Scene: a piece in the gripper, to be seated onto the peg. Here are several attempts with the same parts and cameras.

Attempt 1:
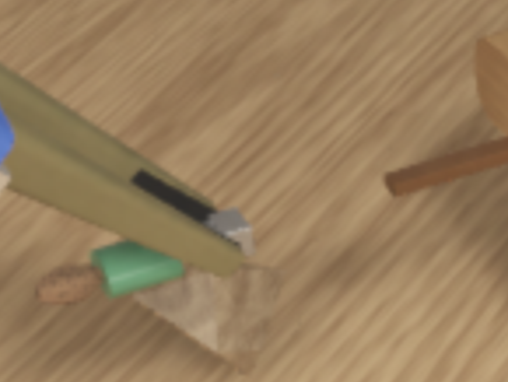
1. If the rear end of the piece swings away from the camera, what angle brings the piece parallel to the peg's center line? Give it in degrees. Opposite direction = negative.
0.1
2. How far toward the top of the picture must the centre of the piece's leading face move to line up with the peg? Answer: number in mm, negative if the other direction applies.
0.1
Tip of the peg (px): [389, 185]

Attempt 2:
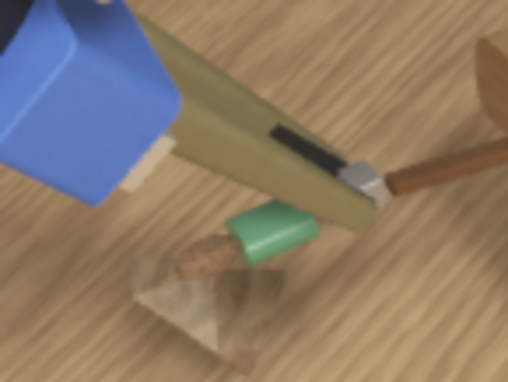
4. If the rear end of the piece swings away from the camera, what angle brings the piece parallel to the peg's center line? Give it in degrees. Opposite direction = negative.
-4.5
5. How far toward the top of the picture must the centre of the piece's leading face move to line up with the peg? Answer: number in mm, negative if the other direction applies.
-2.4
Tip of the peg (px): [389, 185]

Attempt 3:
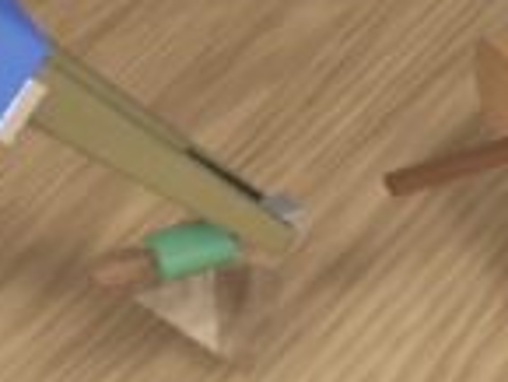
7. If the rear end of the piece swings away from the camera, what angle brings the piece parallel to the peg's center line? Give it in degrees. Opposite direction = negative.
0.0
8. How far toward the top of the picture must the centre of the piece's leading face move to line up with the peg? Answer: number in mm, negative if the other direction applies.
0.0
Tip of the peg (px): [389, 185]

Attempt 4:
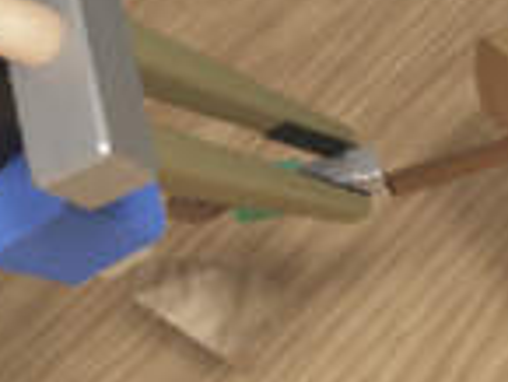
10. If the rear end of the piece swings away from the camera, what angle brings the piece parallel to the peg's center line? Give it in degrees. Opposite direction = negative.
-8.4
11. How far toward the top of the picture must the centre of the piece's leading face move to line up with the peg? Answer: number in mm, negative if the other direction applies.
-5.5
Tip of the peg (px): [389, 185]

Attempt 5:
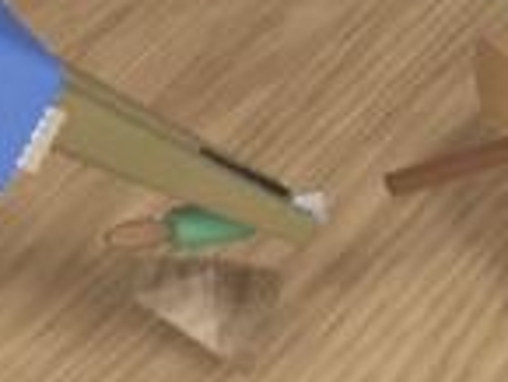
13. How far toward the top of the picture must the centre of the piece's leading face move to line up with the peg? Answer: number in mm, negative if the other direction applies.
0.0
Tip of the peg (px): [389, 185]
